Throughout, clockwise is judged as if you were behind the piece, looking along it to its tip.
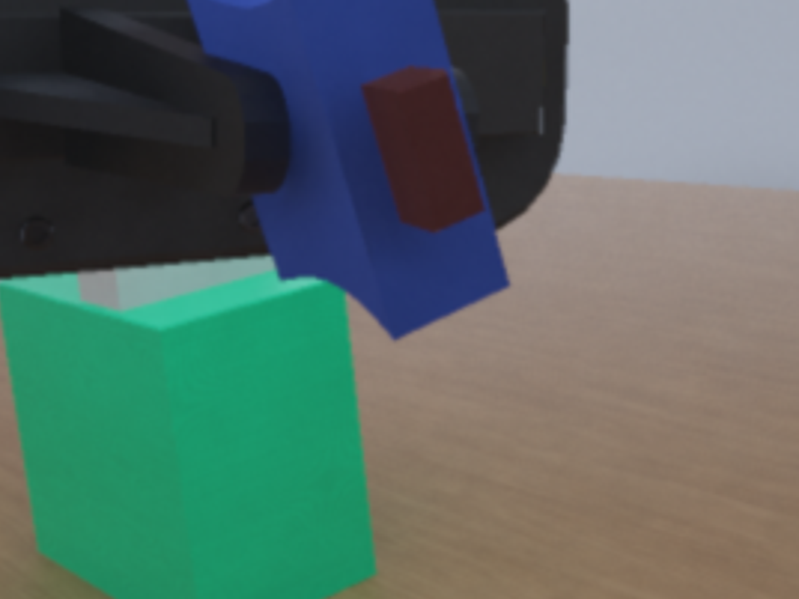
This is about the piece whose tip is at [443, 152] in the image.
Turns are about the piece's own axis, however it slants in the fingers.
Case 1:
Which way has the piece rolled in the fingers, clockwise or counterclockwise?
Clockwise
